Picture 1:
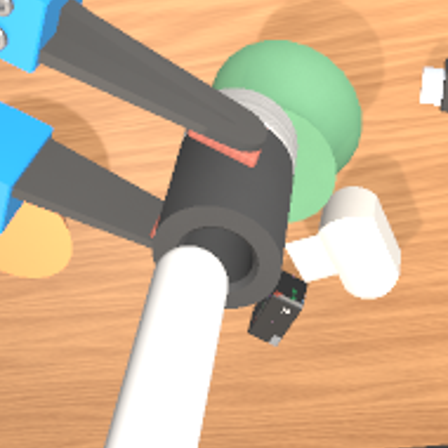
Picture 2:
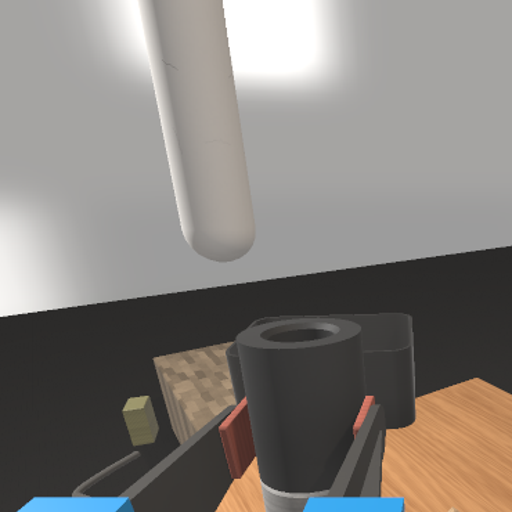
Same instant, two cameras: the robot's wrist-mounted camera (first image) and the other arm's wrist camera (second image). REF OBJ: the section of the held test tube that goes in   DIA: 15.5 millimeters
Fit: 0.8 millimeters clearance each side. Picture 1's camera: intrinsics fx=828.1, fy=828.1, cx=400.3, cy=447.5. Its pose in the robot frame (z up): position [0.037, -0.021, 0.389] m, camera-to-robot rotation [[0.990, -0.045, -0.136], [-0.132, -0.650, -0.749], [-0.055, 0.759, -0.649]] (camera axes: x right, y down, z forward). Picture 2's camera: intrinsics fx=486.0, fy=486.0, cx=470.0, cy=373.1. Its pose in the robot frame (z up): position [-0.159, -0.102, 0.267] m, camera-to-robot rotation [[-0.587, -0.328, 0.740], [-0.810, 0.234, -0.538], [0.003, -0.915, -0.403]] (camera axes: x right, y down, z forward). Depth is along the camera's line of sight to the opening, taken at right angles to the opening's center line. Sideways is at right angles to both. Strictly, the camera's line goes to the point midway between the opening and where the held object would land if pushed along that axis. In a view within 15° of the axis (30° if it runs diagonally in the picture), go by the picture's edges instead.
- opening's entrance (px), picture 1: [217, 260]
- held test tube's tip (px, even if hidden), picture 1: [195, 260]
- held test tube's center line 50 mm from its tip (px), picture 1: [153, 438]
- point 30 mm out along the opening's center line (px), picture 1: [199, 346]
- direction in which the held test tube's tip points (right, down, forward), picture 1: [-0.01, -0.78, 0.63]
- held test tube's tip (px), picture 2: [225, 261]
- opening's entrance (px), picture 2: [300, 331]
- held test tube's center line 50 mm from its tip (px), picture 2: [183, 11]
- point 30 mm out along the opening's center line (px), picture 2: [286, 212]
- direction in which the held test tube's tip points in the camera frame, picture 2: [0.00, 0.94, 0.34]
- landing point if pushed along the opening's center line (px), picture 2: [238, 338]
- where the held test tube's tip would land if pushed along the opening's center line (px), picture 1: [208, 207]
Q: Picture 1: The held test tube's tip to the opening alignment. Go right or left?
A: right
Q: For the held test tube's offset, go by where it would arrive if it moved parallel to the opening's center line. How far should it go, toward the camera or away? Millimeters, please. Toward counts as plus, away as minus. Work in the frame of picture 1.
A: -14 mm
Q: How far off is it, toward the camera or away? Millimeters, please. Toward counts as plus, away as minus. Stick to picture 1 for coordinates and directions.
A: +14 mm
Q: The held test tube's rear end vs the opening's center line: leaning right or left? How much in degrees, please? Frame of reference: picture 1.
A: 0°
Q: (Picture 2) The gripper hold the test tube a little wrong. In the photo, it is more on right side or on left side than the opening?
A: Left side
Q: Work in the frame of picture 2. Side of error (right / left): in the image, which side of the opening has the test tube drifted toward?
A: Left
